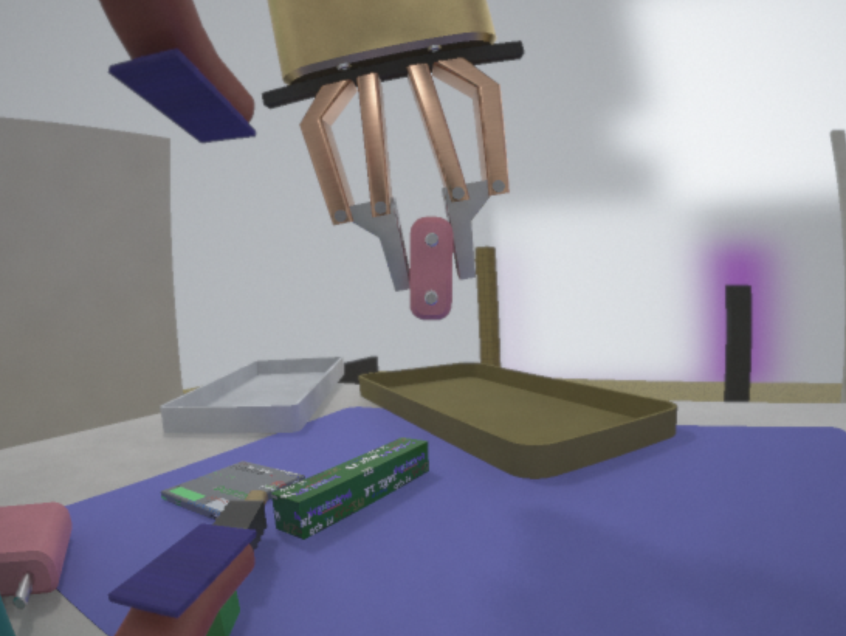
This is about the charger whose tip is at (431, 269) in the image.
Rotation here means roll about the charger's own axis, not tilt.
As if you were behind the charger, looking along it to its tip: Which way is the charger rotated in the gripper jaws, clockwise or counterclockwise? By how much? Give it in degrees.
counterclockwise, 11°
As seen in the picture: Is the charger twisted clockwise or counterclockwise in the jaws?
clockwise
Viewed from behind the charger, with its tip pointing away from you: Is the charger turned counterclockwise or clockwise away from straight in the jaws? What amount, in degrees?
counterclockwise, 11°
